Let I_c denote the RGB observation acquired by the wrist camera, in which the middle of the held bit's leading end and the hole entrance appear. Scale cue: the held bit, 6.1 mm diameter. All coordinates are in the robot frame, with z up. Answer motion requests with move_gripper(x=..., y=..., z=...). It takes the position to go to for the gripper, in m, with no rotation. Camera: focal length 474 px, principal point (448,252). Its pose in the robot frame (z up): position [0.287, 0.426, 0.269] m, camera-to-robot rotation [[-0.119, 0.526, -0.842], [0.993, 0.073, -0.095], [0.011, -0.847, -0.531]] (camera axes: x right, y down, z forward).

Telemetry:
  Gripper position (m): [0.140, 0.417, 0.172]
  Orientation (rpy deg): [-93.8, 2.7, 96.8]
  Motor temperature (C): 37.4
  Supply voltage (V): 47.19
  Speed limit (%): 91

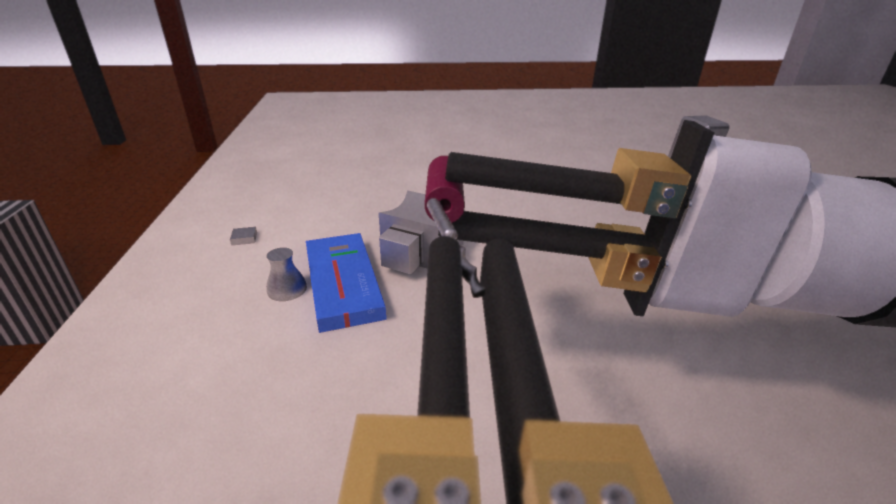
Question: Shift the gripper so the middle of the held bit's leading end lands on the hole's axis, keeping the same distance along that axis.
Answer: move_gripper(x=0.140, y=0.422, z=0.166)
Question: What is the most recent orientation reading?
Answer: [-93.8, 2.7, 96.8]
